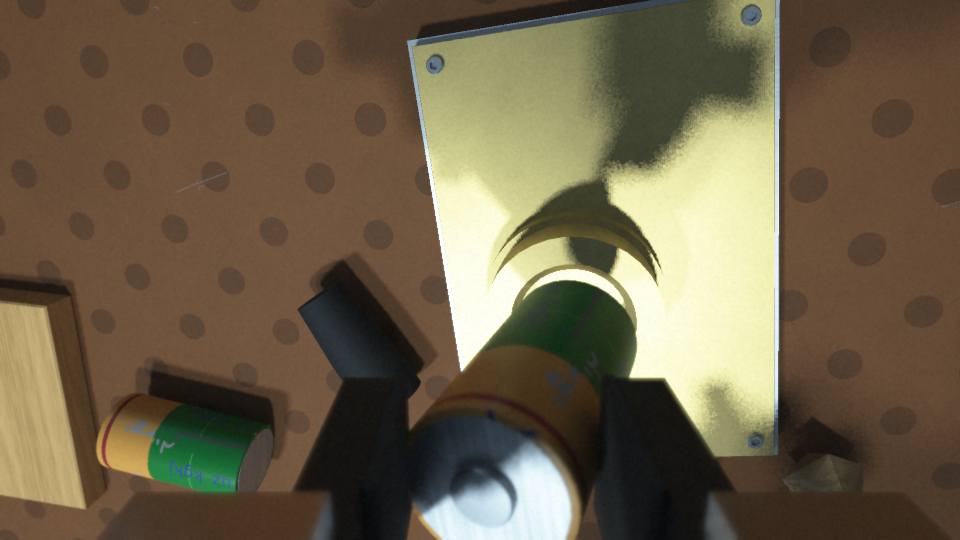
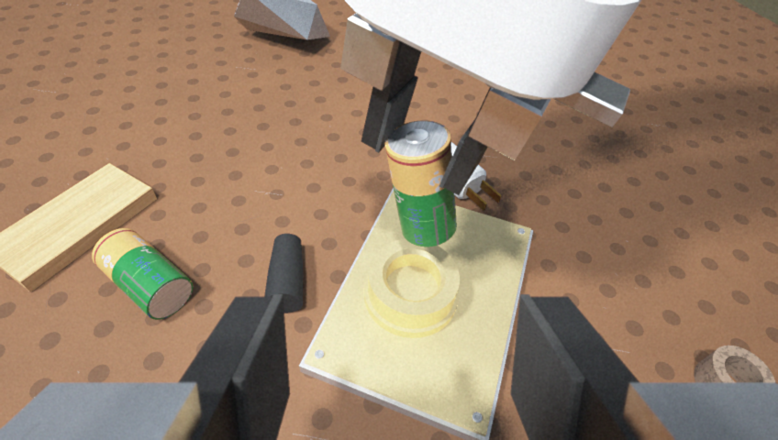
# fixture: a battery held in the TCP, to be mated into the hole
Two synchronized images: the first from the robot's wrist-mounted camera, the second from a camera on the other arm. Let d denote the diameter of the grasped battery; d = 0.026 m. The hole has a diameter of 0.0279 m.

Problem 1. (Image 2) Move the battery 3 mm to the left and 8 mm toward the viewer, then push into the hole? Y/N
No. Tilt the battery's tail end 12.3 degrees to the right and 2.5 degrees toward the viewer, pivoting on its tip. Then make that move, and slide it straight in.
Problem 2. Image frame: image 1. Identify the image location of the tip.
[573, 338]
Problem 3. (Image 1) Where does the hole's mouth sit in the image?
[572, 323]
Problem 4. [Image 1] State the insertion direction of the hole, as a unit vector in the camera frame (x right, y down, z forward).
[0.16, -0.31, 0.94]
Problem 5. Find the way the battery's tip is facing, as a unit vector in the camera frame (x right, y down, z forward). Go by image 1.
[0.37, -0.31, 0.87]
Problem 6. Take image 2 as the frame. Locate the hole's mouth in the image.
[414, 274]
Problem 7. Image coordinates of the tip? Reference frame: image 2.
[428, 226]
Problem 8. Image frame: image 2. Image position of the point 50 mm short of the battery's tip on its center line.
[417, 138]
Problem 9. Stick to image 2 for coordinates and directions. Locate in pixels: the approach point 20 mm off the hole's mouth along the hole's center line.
[418, 250]
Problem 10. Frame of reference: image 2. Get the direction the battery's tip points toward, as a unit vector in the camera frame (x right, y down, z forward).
[0.16, 0.71, 0.69]
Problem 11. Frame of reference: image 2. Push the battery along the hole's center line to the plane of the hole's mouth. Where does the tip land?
[422, 262]
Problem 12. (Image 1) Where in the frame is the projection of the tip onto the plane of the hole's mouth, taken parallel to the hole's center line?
[575, 291]
